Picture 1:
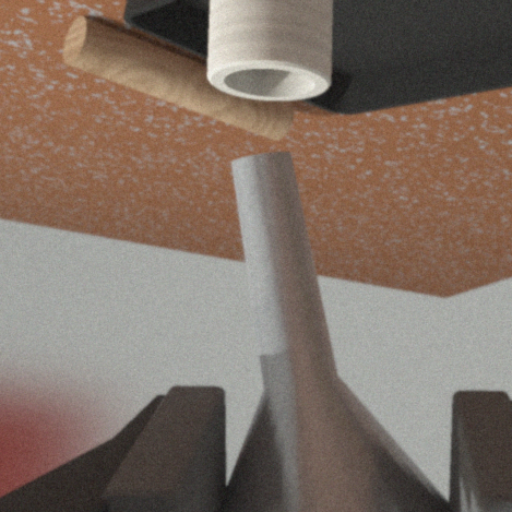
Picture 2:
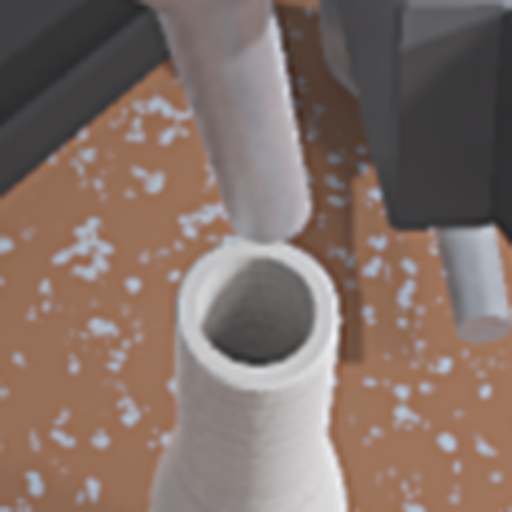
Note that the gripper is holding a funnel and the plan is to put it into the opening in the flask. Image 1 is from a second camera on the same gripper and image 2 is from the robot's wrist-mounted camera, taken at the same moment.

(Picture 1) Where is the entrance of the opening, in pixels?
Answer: (269, 83)
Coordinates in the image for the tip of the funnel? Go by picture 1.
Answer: (261, 158)
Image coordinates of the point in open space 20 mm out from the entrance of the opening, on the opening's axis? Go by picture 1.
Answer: (265, 229)
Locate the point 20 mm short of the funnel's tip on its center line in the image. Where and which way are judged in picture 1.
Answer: (286, 299)
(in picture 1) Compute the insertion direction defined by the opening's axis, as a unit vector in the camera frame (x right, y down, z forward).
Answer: [0.02, -0.99, 0.12]
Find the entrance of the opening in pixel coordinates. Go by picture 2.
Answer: (256, 309)
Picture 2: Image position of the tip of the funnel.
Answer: (269, 209)
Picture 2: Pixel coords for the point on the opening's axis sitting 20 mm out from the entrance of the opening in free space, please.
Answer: (262, 194)
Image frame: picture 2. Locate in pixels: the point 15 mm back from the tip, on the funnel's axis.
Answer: (241, 107)
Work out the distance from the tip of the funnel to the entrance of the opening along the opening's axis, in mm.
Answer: 9.0
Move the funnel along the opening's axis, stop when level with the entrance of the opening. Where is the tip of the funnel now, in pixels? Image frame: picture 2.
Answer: (266, 259)
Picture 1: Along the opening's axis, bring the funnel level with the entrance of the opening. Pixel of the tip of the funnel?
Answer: (263, 95)
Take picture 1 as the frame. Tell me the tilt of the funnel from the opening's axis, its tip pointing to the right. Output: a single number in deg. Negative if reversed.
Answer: -12
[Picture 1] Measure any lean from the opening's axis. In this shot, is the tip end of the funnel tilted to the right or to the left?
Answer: It's tilted to the left.
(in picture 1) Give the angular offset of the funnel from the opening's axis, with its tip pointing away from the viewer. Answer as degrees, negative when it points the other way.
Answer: -5
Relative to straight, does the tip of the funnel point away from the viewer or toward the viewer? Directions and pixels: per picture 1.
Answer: toward
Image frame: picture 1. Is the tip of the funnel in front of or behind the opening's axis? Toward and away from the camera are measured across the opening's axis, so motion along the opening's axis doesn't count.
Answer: behind
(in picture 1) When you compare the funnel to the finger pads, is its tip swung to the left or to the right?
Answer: left
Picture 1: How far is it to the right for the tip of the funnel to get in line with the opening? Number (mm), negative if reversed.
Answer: 0.8
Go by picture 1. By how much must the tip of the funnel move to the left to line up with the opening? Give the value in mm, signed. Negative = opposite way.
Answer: -0.8
